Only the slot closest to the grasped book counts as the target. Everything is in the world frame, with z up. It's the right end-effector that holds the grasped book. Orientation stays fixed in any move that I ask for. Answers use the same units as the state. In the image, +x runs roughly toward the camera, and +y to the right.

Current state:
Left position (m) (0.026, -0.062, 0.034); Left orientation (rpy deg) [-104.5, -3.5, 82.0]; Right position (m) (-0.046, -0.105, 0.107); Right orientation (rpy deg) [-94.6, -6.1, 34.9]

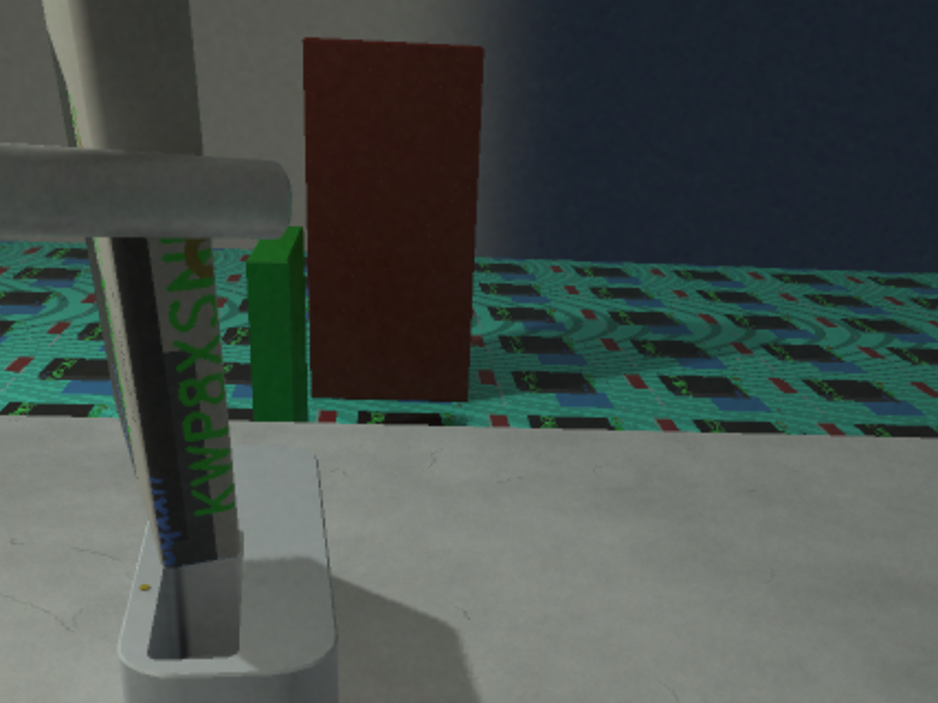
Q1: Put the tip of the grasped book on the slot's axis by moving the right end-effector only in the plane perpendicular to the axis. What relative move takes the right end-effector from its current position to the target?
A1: (0.016, 0.005, 0.000)
